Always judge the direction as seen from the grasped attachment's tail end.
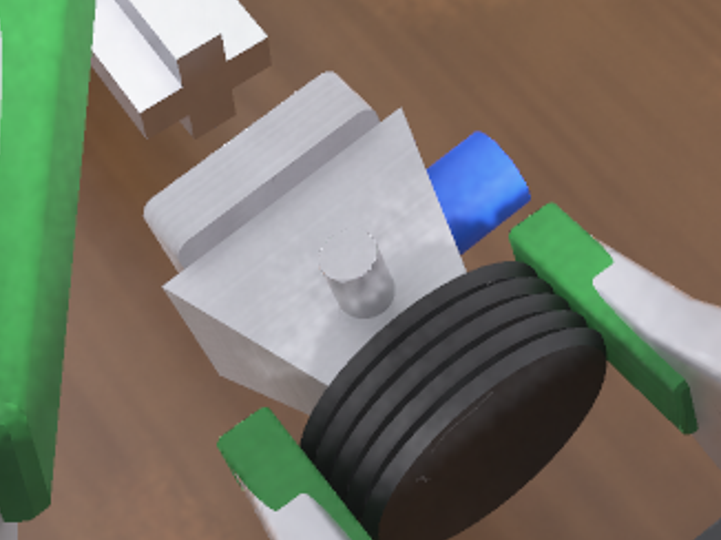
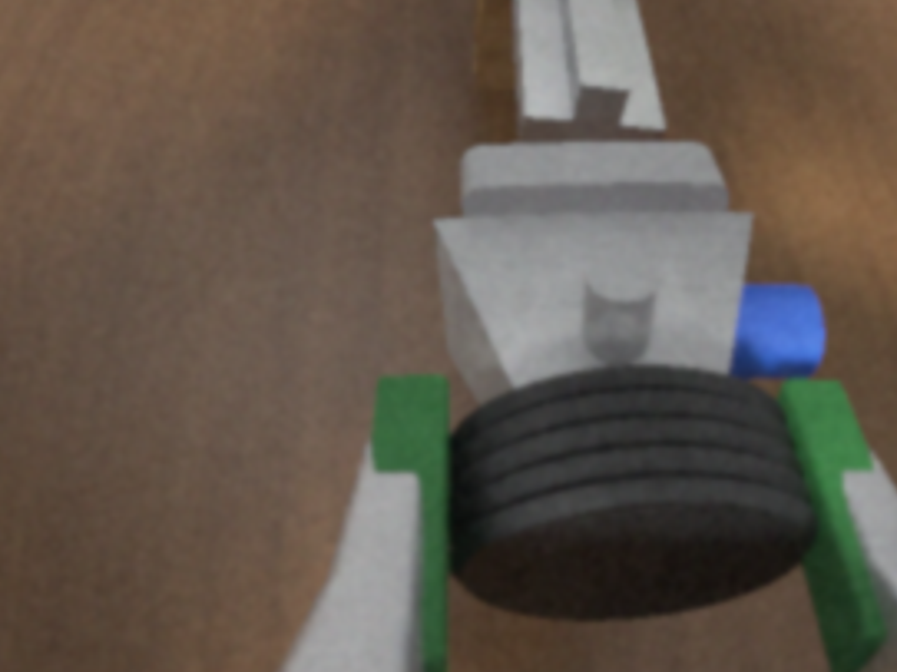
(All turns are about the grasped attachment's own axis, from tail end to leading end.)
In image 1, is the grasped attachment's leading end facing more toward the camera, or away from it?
Away
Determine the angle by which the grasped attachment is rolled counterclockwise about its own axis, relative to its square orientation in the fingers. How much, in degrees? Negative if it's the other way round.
3.4
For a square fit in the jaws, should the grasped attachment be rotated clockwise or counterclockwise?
Clockwise
